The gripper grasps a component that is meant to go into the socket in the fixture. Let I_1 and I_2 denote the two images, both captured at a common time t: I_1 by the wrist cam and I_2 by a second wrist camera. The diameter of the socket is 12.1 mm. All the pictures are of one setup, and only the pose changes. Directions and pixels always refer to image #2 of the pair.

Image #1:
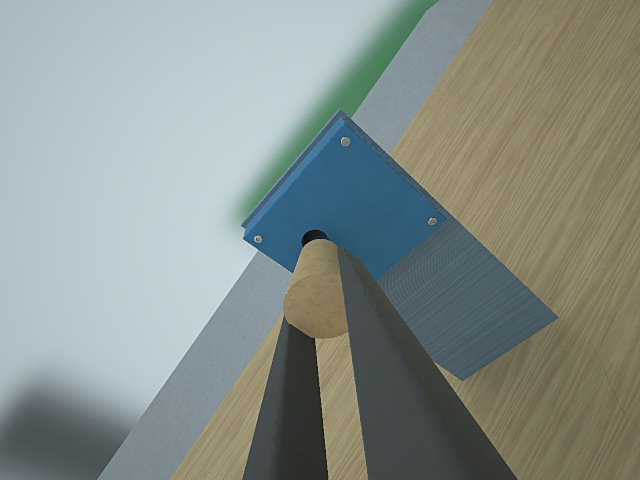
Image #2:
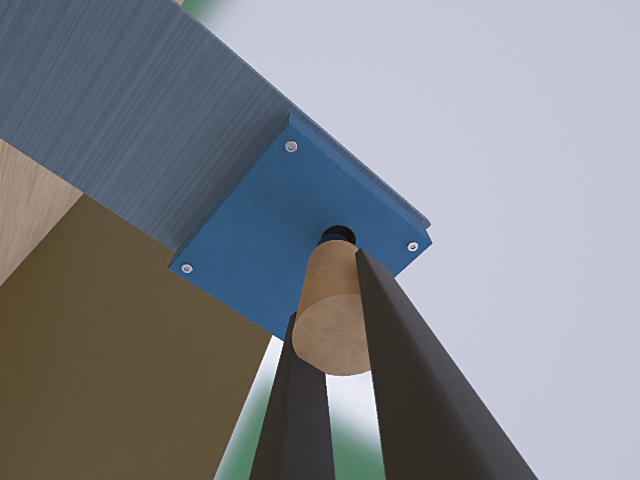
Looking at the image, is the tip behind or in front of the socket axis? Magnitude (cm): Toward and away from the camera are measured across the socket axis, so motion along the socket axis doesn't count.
0.03 cm in front

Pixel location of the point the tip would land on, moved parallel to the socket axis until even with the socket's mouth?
(332, 241)

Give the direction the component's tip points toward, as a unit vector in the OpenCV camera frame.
[-0.05, -0.50, 0.86]

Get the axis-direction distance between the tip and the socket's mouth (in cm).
0.49

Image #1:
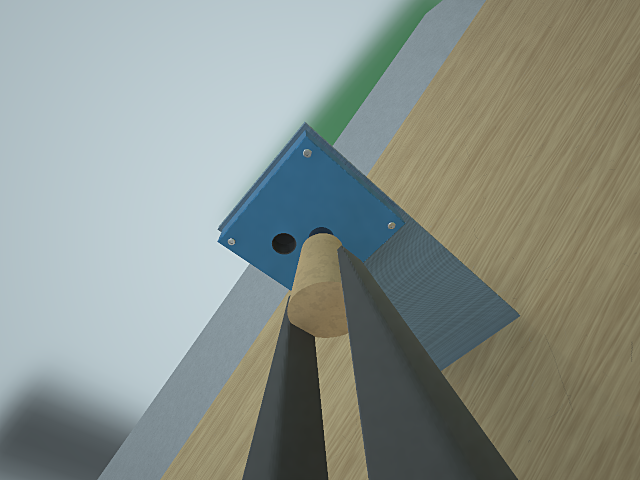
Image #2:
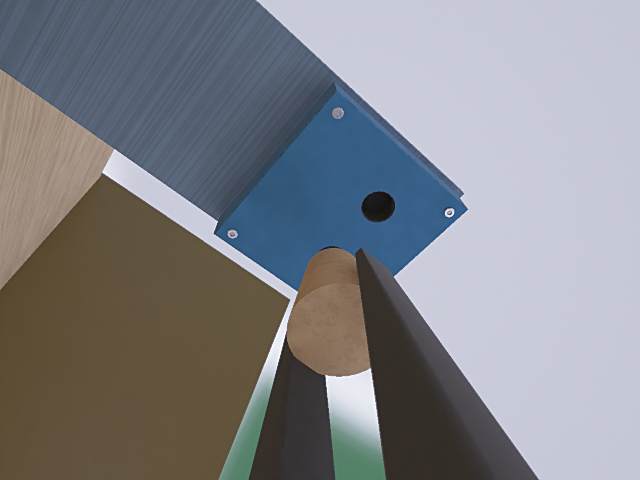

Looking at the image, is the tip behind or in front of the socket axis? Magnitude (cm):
0.88 cm behind

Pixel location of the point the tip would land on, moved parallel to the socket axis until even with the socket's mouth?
(329, 237)

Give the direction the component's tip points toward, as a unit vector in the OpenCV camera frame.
[-0.03, -0.36, 0.93]

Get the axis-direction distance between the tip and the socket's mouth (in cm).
1.74

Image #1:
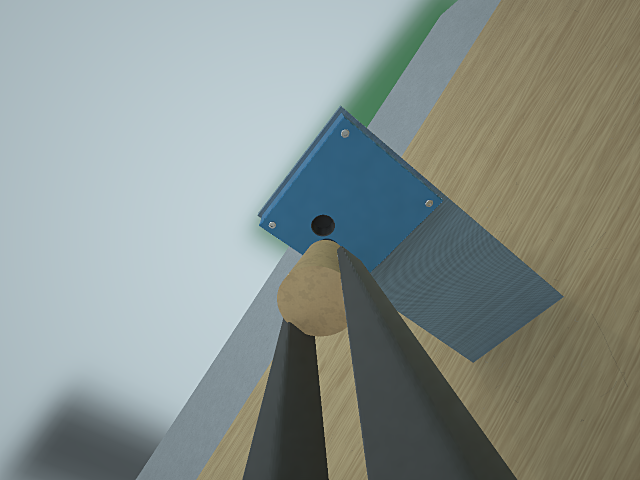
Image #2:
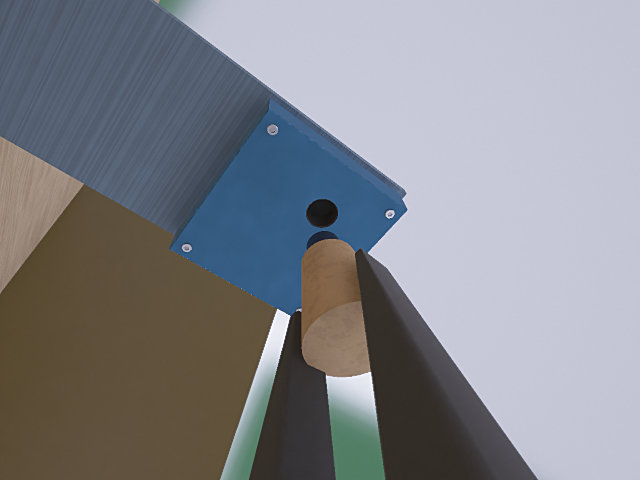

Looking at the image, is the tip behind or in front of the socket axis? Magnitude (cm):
0.09 cm in front

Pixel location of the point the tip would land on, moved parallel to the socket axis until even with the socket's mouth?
(318, 212)

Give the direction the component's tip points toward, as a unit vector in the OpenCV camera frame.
[-0.18, -0.56, 0.81]

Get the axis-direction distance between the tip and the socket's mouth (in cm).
2.57
